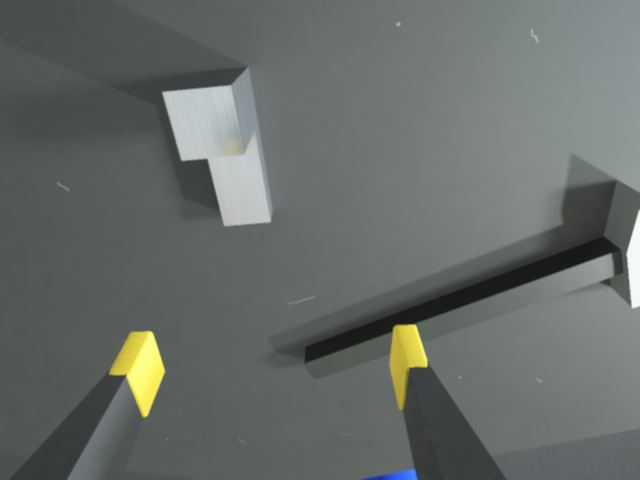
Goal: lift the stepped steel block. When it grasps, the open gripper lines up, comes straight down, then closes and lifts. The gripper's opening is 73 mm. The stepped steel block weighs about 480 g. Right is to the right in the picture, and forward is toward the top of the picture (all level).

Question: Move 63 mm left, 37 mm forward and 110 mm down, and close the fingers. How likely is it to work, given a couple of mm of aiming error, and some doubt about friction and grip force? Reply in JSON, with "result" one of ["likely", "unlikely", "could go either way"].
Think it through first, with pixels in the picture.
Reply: Open fingertips: (88, 134) and (234, 131)
Their height above the table: 17 mm
Way in: a finger hits the stepped steel block at (233, 135).
Answer: {"result": "unlikely"}
